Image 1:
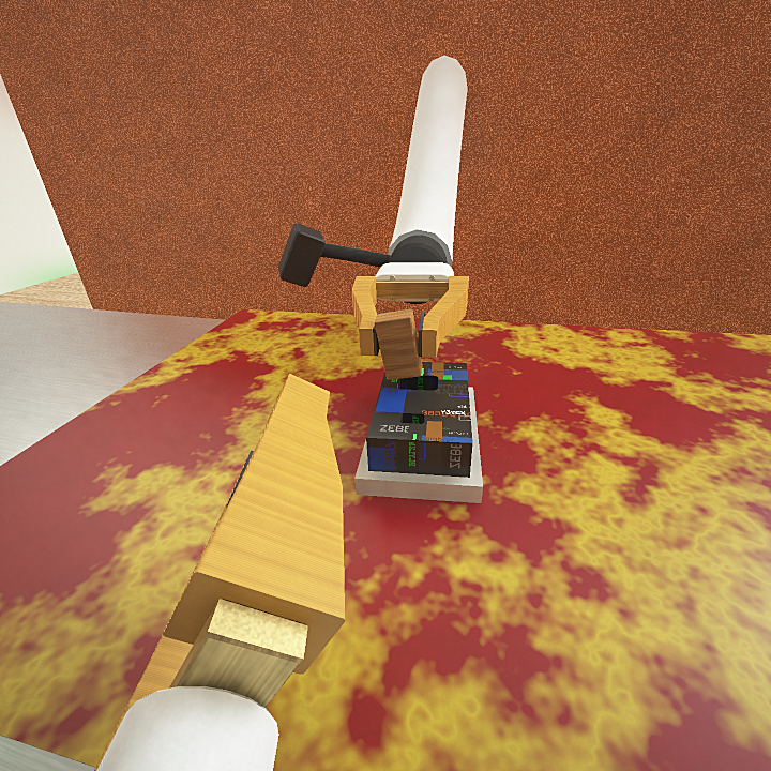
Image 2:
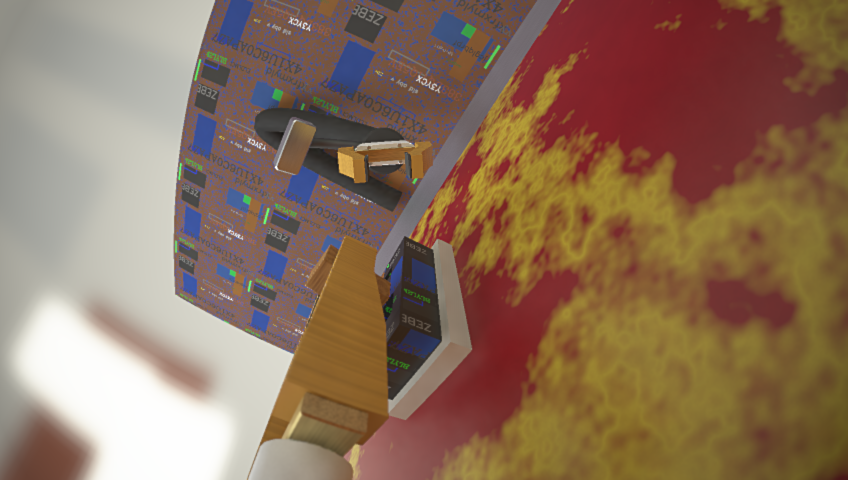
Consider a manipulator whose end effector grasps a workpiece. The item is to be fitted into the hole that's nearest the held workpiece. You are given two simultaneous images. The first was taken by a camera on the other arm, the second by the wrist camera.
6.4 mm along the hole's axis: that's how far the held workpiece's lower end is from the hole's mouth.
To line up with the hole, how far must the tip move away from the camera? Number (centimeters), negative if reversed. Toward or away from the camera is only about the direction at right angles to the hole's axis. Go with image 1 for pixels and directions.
-0.12
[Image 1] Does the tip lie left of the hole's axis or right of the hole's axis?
Left
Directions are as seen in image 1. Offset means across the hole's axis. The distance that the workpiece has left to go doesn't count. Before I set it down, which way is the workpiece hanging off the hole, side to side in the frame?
Left
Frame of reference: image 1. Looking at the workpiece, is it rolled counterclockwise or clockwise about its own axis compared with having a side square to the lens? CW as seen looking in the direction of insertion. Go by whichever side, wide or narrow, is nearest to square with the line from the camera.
Clockwise
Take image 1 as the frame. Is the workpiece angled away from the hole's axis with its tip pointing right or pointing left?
Right
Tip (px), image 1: (405, 372)
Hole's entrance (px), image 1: (417, 382)
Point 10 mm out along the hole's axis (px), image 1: (417, 368)
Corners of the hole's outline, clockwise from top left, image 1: (399, 374), (438, 375), (437, 390), (395, 388)
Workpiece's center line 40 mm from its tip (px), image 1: (393, 316)
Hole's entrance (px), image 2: (382, 316)
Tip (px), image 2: (378, 303)
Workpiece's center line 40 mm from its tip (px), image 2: (318, 265)
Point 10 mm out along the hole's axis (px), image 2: (367, 310)
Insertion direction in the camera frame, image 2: [0.87, 0.42, 0.24]
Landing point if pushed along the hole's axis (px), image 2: (389, 307)
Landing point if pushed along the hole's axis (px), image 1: (405, 381)
